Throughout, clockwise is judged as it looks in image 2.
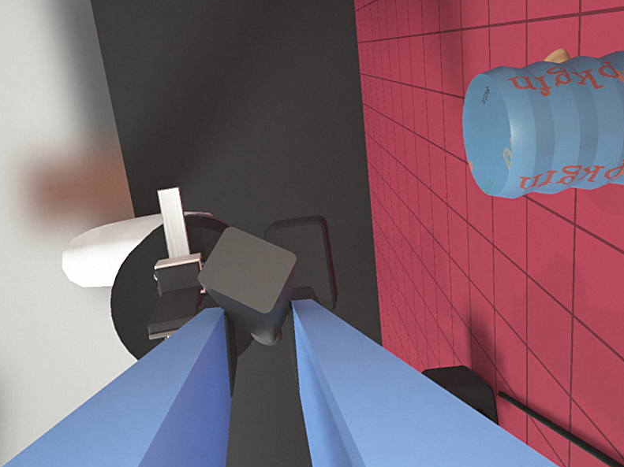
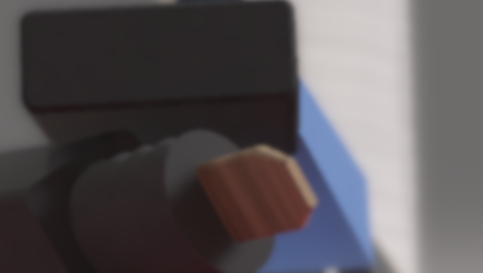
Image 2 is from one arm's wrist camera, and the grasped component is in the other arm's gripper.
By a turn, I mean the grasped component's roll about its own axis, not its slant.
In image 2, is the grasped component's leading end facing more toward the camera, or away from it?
Toward
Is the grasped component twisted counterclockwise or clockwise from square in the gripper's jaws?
Counterclockwise
